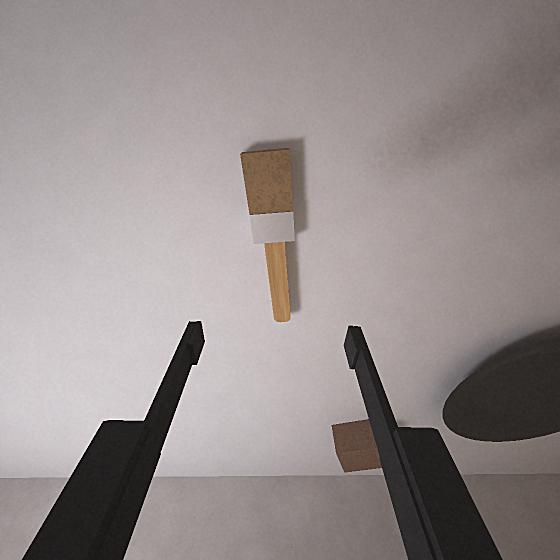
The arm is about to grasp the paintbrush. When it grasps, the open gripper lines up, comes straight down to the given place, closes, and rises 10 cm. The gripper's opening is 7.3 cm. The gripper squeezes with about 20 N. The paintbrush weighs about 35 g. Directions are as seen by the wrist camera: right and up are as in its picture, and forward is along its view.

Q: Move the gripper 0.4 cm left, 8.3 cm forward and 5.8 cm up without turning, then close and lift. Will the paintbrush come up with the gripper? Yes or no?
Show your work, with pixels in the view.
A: Open fingertips: (228, 242) and (315, 245)
Their height above the table: 2.0 cm
Way in: clear.
Between the pads: nothing. They close 0.7 cm short of it.
Answer: No

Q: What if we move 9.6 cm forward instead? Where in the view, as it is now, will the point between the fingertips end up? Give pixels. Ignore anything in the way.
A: (277, 310)

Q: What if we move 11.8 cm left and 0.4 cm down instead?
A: (44, 340)

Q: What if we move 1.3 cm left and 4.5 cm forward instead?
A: (257, 319)

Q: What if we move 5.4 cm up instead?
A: (274, 227)

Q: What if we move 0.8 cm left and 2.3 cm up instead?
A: (259, 287)

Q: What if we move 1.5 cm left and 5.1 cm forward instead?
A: (255, 318)

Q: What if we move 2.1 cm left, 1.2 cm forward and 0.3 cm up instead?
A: (238, 323)

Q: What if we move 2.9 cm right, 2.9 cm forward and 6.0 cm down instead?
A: (322, 419)
